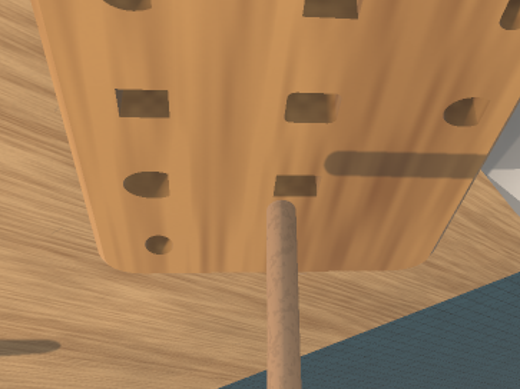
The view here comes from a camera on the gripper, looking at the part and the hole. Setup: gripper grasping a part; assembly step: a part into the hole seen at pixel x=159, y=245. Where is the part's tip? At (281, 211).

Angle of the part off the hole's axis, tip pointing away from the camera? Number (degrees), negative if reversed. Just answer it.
0
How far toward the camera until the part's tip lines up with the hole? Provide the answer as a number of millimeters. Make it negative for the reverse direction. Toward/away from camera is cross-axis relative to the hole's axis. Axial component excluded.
-34.2
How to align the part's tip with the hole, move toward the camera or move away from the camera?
away
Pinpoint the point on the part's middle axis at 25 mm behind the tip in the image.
(284, 370)
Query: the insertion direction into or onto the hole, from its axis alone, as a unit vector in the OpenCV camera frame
[-0.08, -0.79, 0.60]
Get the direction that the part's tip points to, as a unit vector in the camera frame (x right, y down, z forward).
[-0.08, -0.79, 0.60]
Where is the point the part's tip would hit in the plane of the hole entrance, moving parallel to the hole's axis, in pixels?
(280, 162)
